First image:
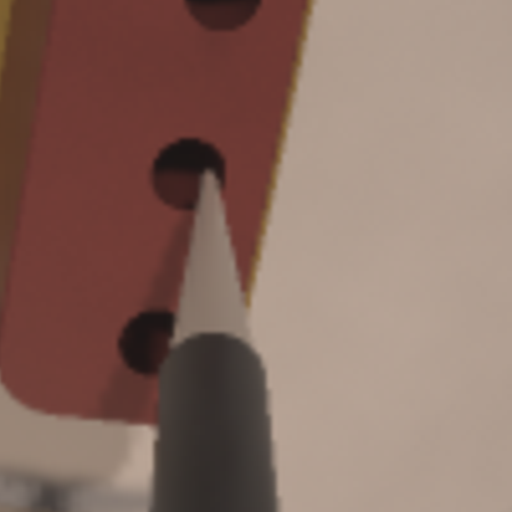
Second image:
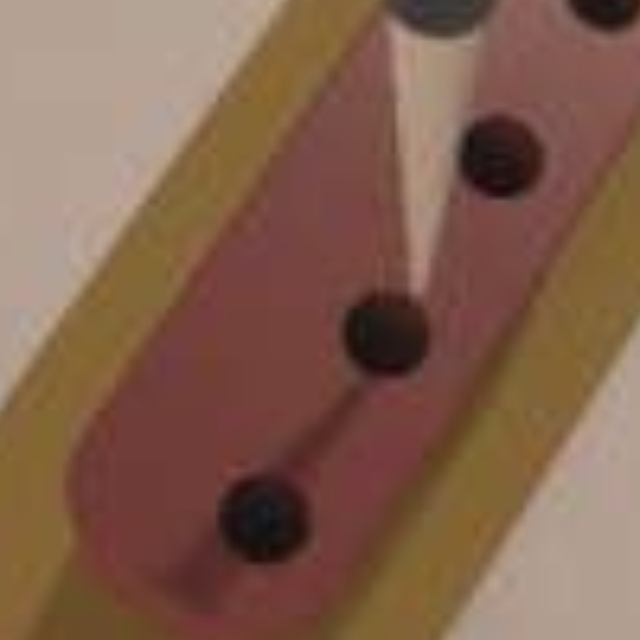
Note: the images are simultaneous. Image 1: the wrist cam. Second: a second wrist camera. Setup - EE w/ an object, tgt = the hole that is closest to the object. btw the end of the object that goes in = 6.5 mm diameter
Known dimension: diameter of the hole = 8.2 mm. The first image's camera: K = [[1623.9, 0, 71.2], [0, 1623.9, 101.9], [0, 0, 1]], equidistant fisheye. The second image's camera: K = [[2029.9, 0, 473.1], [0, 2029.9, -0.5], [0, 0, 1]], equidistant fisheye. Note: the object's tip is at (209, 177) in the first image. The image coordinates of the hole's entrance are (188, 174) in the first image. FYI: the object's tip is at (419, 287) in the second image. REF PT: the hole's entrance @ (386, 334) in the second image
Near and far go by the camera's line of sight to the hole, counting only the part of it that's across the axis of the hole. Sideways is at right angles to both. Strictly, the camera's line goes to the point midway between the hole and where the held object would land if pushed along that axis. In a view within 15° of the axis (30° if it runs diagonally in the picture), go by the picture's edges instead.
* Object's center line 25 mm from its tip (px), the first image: (210, 252)
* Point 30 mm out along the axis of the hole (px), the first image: (235, 283)
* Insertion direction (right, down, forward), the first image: [-0.07, -0.29, 0.96]
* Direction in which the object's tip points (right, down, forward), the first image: [0.08, -0.21, 0.97]
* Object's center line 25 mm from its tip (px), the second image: (427, 174)
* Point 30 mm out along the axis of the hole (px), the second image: (432, 258)
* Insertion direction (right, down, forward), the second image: [-0.16, 0.35, 0.92]
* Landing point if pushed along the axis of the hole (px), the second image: (405, 309)
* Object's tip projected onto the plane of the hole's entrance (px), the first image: (196, 149)

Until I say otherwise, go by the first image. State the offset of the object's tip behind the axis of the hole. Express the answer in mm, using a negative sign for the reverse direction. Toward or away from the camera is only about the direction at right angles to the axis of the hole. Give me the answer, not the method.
-2.3

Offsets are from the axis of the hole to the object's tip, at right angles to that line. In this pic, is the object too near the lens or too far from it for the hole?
Too near

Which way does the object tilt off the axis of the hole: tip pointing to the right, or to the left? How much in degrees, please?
6.1° right

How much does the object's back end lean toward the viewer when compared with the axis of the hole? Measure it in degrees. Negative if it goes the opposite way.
+7.5

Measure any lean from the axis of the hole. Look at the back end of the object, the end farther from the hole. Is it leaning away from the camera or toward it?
Toward it
